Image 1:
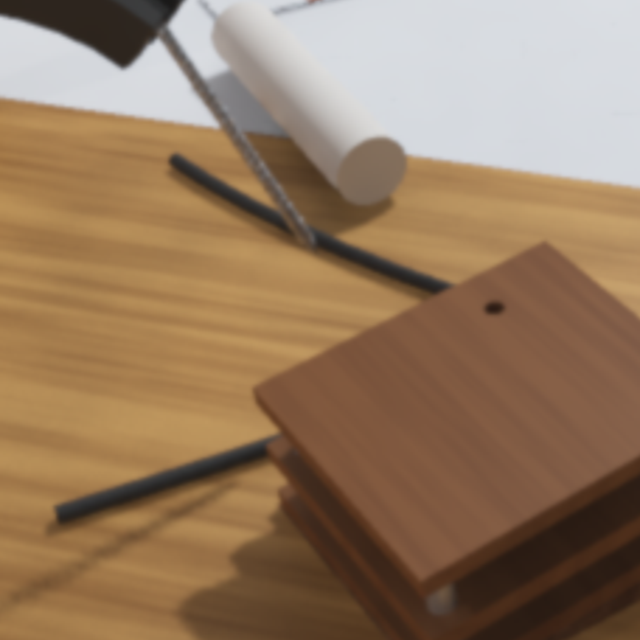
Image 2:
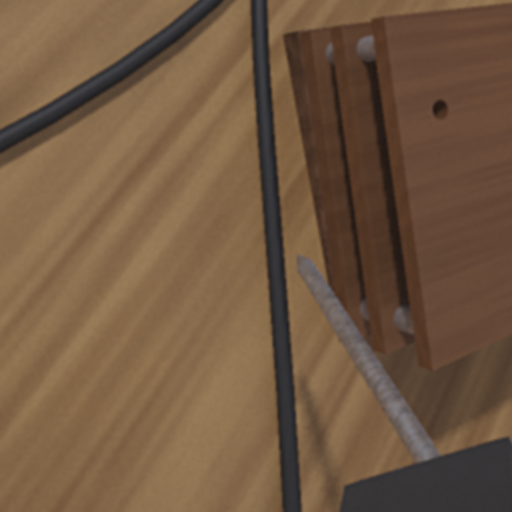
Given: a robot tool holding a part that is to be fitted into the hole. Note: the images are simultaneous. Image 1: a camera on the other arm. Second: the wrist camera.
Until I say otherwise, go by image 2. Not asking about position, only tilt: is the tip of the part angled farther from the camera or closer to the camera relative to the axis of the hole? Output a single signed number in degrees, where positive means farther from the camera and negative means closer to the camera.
11

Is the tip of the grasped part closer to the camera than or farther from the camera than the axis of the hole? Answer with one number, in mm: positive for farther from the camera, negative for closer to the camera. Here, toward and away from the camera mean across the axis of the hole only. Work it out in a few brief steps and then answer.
Image 2: tip at [297, 255], hole at [440, 109]
Image 1: tip at [317, 253], hole at [494, 308]
Let g be the gap along the axis, d the offset away from image 2's camera, and s the offset downward in image 2
s ≈ 26.5 mm
In image 2 it looks -24.3 mm out along the axis: 0.64 g + 0.76 d - 0.1 s = -24.3
In image 1 it looks 14.8 mm out along the axis: 0.77 g - 0.62 d - 0.16 s = 14.8
Solving: g = 1.1 mm, d = -29.4 mm
=> -29.4

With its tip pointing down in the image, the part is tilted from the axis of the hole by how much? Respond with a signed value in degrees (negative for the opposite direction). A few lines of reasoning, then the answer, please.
Tip at [297, 255]
30 mm back along its center line: [363, 358]
If it were straight, that would be at [410, 279]
The difference has a component of 79.3 px down in the image
At about 8.03 px/mm, that's 79.3 / 8.03 = 9.9 mm
Its rear end leans asin(9.9 / 30) = 19° that way, so its tip points up in the image
=> -19
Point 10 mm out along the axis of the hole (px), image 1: [489, 266]
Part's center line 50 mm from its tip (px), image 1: [177, 52]
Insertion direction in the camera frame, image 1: [0.09, 0.79, 0.61]
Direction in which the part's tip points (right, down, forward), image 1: [0.45, 0.74, 0.51]
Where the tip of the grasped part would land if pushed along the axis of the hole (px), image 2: [294, 254]
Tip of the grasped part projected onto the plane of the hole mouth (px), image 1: [318, 258]
